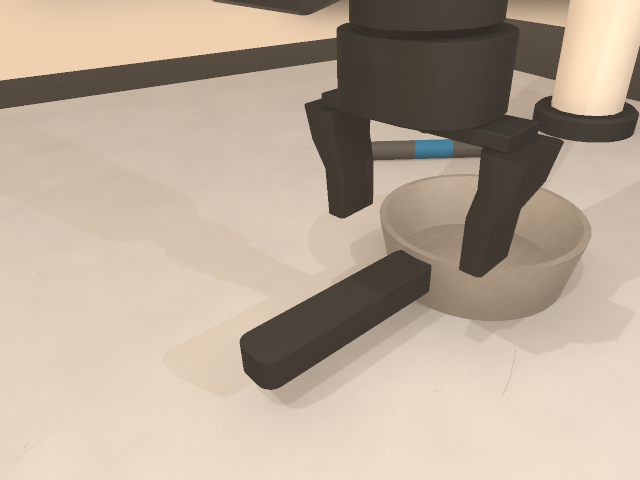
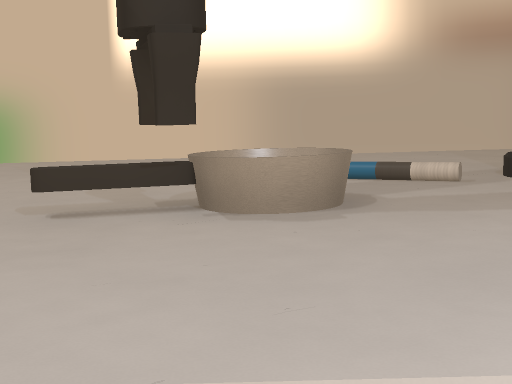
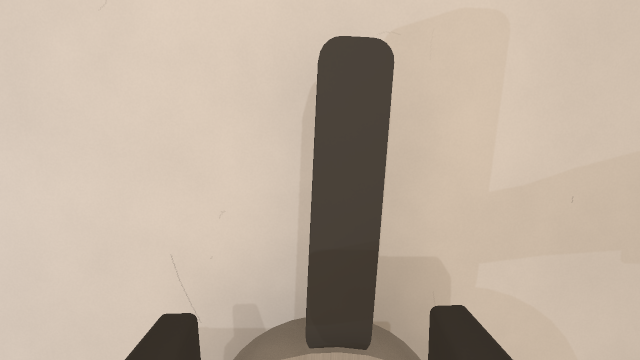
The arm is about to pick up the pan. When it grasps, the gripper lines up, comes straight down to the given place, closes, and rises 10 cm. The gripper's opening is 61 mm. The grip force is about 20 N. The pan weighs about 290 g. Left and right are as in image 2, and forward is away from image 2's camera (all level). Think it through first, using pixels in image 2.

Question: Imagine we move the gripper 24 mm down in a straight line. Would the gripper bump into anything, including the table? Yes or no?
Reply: Path of the gripper's tip: [165, 124] to [167, 162]
Height above the table: 55 mm to 31 mm
Nothing is in the way.
Answer: No
